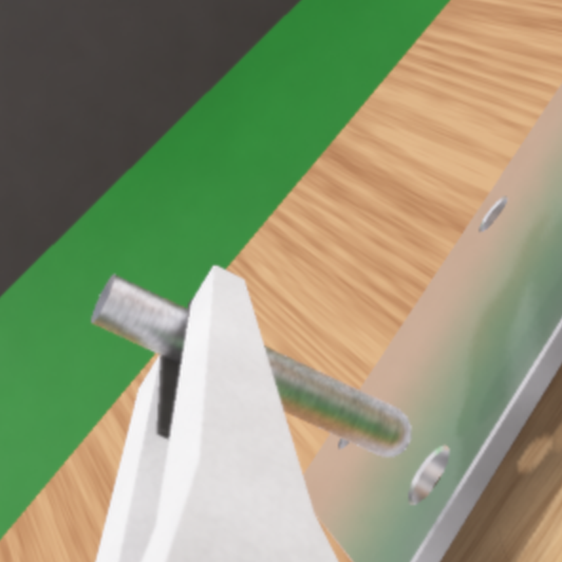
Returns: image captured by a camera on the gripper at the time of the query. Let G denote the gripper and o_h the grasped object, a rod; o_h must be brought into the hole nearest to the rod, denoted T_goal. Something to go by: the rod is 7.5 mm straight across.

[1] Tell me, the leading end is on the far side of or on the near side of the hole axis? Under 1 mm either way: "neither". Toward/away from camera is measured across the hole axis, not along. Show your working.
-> Leading end at (406, 440), hole at (428, 474)
Gap along the axis ≈ 8.0 mm
Pushed straight in, it lands at (450, 473)
Its miss has a component of 17.8 px to the near side
Scale that way ≈ 2.23 px/mm
Offset = 17.8 / 2.23 = 8.0 mm
Answer: Near side

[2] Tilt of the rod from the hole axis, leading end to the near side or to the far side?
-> Far side

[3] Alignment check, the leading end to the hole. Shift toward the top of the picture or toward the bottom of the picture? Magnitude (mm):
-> 2.2 mm down

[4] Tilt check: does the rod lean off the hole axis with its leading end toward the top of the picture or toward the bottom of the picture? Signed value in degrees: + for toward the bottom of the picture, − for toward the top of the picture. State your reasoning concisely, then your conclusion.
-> Leading end at (406, 440)
50 mm back along its center line: (110, 301)
If it were straight, that would be at (141, 242)
The difference has a component of 64.4 px toward the bottom of the picture
At about 6.79 px/mm, that's 64.4 / 6.79 = 9.5 mm
Its tail end leans asin(9.5 / 50) = 11° that way, so its leading end points toward the top of the picture
Answer: -11

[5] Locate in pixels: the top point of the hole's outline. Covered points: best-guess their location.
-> (445, 448)

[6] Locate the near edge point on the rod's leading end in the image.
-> (411, 443)

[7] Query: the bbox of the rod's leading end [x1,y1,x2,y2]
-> [400, 429, 413, 451]

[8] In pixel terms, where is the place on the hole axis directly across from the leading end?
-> (386, 443)
